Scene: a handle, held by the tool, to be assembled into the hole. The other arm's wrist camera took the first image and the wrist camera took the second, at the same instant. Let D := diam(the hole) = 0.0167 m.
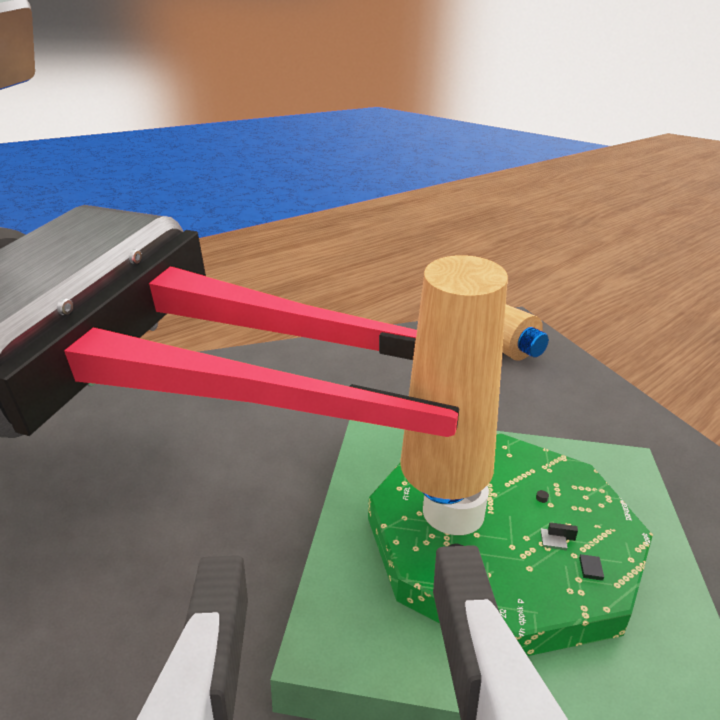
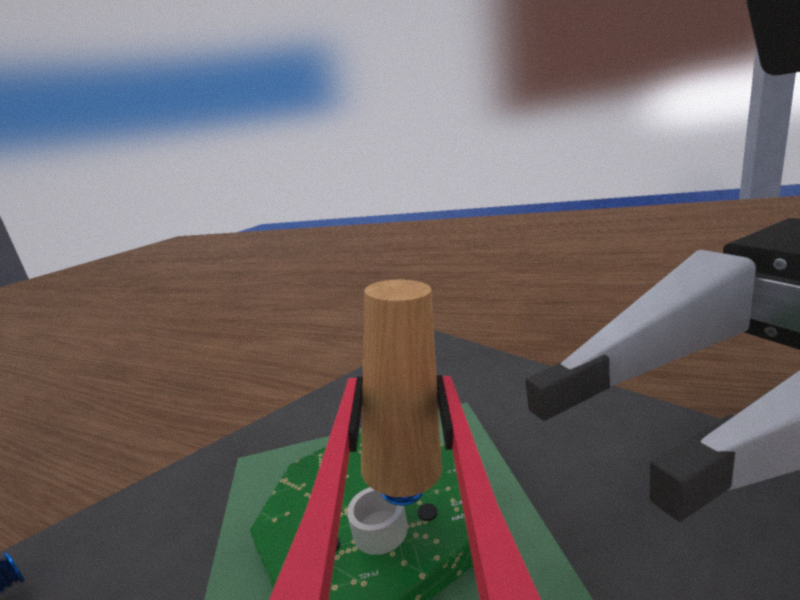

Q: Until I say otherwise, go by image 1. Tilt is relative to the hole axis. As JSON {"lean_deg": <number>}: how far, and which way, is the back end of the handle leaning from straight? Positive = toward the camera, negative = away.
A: {"lean_deg": 8}

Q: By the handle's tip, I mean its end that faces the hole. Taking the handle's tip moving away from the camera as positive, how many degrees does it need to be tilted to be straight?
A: -8°

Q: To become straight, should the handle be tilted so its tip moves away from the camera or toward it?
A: It should be tilted so its tip moves toward the camera.

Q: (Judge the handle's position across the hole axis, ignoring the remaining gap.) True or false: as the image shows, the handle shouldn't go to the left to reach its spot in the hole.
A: True

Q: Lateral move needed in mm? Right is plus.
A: 4.0 mm

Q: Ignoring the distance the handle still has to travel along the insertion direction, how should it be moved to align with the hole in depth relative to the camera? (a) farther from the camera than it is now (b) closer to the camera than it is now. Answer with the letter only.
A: a

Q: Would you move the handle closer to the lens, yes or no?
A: No
